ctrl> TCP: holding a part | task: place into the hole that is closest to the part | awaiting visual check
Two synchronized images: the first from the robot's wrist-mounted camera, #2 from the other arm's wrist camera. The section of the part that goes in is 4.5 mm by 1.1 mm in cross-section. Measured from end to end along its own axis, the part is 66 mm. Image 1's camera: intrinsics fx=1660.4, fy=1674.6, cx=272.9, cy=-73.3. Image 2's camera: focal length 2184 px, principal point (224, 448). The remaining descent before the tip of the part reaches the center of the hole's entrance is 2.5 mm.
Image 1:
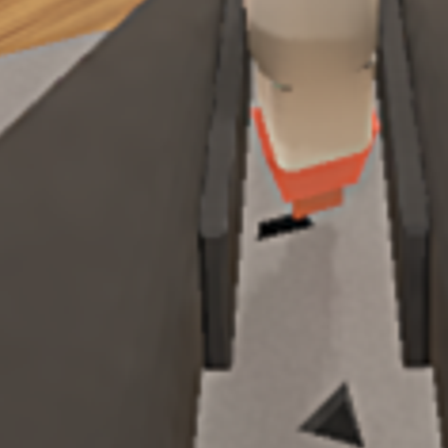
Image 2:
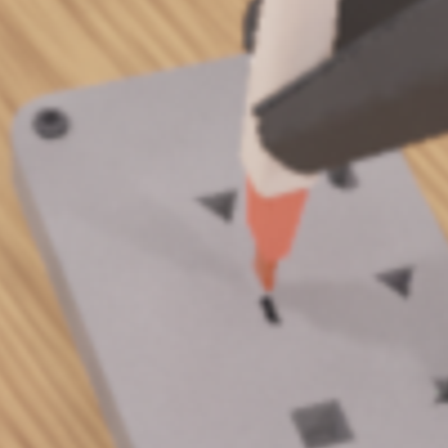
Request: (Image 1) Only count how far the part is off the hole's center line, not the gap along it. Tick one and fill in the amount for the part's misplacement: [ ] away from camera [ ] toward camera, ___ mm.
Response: Away from camera, 0.7 mm

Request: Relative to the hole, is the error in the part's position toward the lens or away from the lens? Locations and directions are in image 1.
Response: Away from the lens

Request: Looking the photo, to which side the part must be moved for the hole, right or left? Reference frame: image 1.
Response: Left
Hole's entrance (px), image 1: (283, 225)
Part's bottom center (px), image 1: (317, 206)
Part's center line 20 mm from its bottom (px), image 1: (314, 119)
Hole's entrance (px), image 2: (269, 310)
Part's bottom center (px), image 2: (262, 279)
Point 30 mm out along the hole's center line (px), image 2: (293, 143)
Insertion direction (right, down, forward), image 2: [-0.07, 0.57, 0.82]
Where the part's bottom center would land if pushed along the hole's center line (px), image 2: (260, 292)
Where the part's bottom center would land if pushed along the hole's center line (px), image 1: (317, 215)

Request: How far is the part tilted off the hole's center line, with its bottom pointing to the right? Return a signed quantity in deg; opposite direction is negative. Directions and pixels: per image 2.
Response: 0
